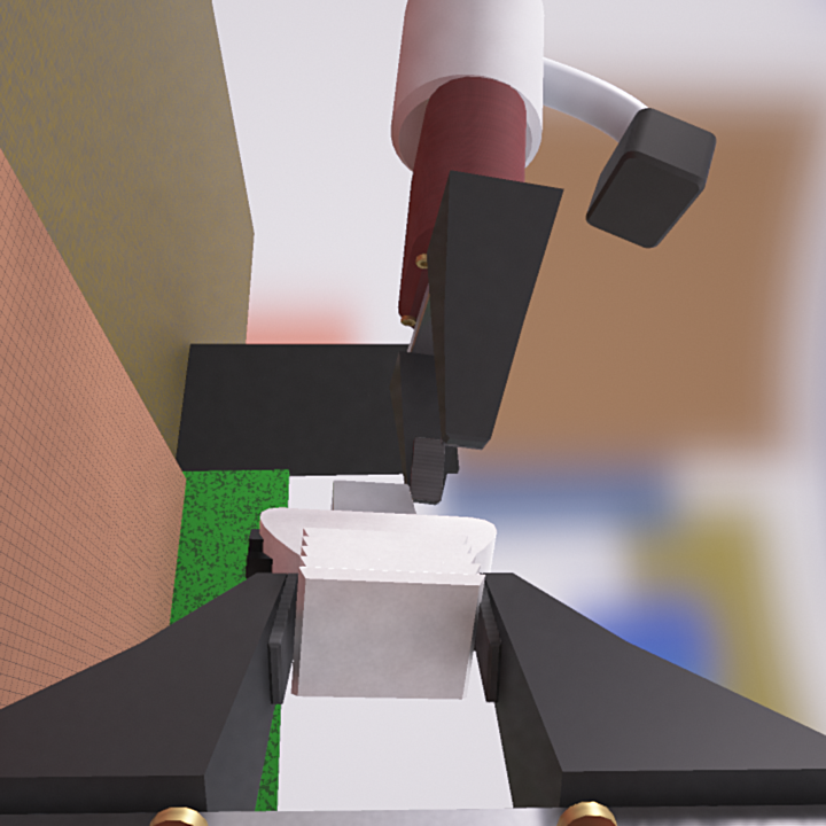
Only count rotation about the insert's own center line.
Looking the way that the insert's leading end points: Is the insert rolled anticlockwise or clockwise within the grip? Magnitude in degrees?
Clockwise, 5°
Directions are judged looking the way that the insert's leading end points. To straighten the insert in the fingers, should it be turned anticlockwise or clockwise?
Anticlockwise
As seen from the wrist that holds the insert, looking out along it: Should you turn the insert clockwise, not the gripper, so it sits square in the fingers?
No
